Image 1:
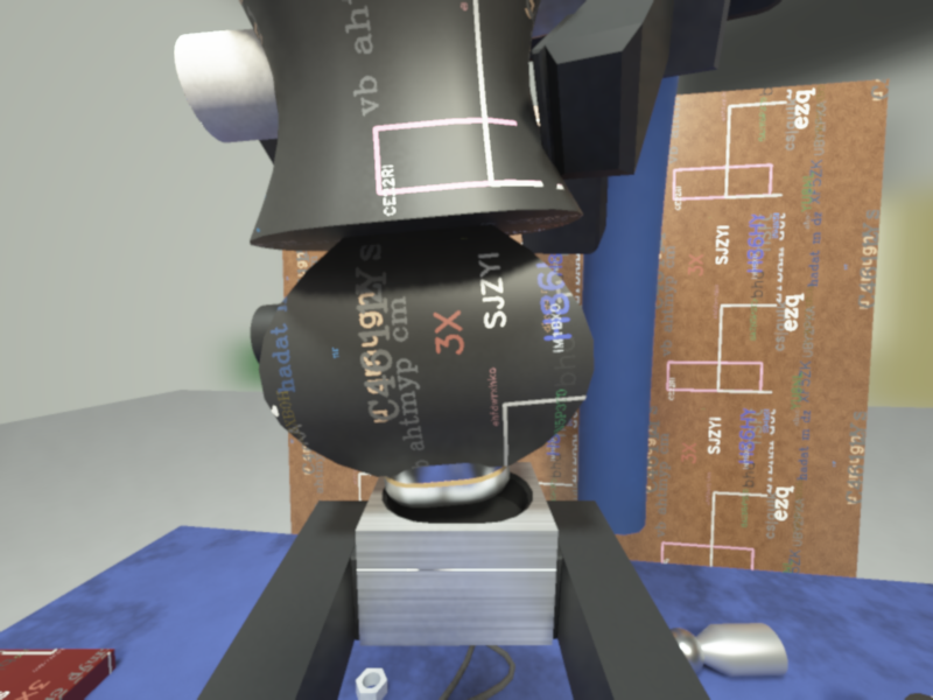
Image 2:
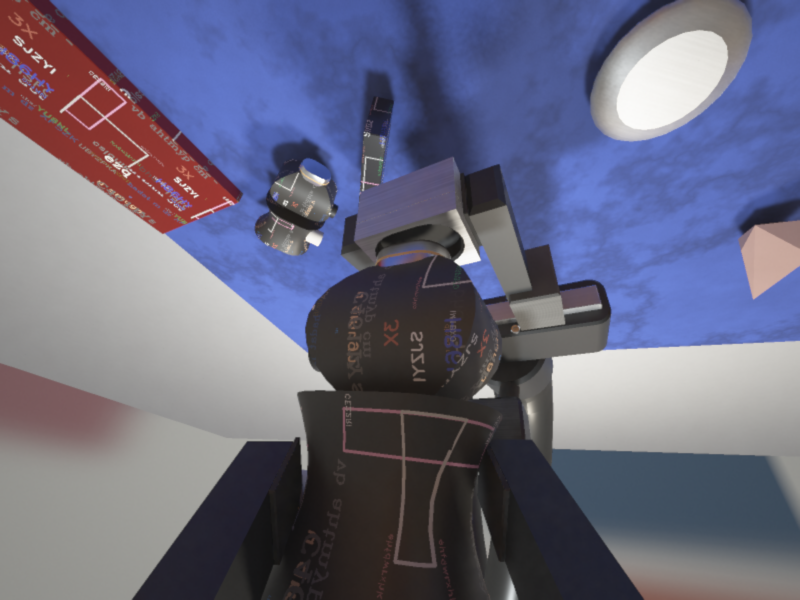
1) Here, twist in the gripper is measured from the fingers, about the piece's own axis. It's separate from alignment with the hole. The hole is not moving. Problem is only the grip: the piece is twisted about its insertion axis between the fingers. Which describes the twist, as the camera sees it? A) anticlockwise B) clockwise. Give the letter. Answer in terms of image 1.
A

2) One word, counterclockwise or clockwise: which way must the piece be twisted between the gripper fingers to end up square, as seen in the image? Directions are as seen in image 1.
clockwise

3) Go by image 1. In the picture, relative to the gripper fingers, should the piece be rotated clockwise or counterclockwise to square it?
It should be rotated clockwise.

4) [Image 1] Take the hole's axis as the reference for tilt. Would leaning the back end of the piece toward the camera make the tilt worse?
Yes

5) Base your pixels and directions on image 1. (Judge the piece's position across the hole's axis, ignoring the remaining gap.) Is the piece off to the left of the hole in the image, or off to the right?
It's off to the left.

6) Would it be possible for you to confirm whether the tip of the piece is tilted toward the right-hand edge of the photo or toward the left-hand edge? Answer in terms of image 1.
It is tilted toward the right-hand edge.
